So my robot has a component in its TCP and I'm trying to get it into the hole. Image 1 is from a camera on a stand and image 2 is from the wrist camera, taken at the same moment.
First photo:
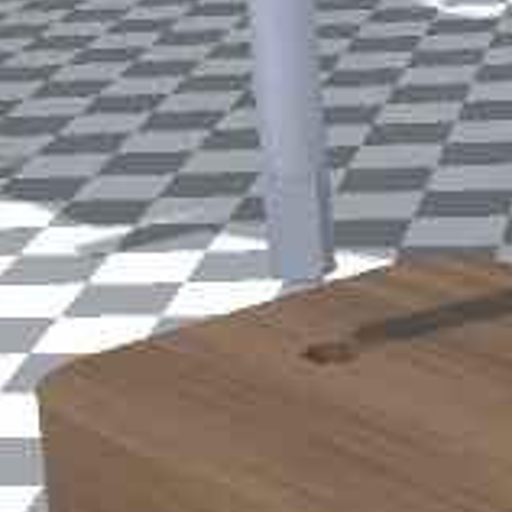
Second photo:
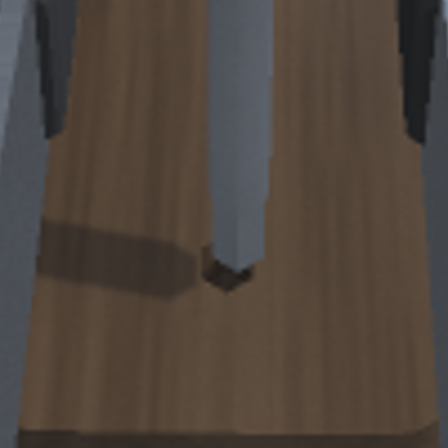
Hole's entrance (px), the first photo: (334, 352)
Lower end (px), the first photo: (303, 275)
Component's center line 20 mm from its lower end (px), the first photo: (285, 57)
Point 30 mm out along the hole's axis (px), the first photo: (307, 23)
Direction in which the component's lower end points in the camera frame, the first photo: [0.09, 0.99, 0.14]
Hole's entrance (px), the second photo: (227, 262)
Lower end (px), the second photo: (238, 244)
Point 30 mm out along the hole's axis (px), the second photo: (228, 86)
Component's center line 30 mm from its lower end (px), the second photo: (240, 60)
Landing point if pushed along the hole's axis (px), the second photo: (237, 283)
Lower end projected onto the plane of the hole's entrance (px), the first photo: (310, 350)

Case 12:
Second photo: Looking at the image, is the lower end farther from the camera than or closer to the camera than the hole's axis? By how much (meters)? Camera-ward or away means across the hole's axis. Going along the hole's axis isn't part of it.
Closer, 0.002 m

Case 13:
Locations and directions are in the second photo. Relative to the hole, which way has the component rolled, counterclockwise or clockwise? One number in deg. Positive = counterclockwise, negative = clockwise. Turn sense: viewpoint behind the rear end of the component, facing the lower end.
0

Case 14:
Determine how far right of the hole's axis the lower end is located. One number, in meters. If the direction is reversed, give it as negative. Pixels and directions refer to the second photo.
+0.001

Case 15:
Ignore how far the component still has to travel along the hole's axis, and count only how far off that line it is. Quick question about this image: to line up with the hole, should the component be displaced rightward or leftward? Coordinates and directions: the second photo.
It should be displaced leftward.
